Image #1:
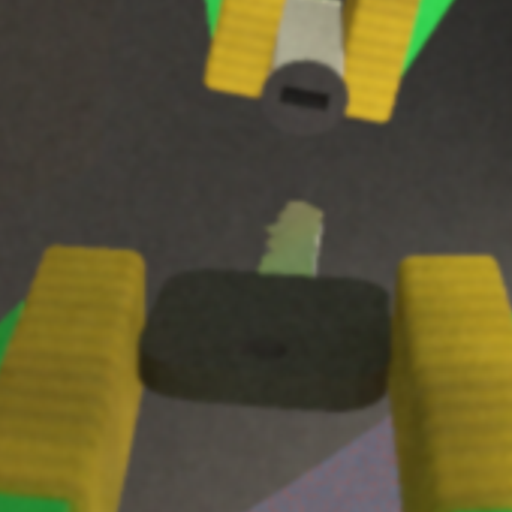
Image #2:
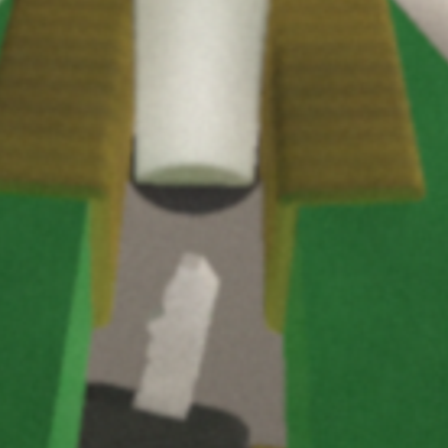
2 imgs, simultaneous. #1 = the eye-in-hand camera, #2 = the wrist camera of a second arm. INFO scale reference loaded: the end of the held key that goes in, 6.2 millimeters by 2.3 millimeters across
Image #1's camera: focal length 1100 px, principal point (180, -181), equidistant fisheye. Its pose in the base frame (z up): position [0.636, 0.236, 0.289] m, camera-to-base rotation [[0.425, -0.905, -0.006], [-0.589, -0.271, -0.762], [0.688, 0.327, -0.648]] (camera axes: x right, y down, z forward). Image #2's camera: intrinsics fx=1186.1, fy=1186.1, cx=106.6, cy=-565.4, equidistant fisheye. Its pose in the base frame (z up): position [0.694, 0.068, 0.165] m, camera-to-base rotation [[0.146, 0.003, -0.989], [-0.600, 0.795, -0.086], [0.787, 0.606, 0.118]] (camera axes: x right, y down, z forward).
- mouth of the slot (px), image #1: (304, 98)
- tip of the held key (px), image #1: (296, 211)
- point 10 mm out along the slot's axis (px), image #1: (303, 138)
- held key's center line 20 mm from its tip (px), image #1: (282, 274)
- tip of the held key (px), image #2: (191, 261)
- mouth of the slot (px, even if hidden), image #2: (195, 159)
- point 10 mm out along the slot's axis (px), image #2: (192, 221)
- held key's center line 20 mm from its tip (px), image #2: (163, 385)
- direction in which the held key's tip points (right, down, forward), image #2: [0.11, -0.99, -0.04]
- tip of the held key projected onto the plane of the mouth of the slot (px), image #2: (196, 135)
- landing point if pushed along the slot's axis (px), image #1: (300, 115)
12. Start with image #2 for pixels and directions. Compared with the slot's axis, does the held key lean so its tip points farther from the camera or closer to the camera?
farther
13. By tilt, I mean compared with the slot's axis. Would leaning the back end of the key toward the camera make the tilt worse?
Yes
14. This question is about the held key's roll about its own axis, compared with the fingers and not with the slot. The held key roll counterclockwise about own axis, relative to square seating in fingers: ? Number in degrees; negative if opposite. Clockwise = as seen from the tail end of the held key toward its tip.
-1
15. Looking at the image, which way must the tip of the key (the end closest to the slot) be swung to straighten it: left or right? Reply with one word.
left
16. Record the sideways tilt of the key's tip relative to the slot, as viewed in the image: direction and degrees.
Right, 7°
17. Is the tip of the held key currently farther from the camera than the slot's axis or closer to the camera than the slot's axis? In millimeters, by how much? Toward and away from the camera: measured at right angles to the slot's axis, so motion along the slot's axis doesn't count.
2.8 mm farther
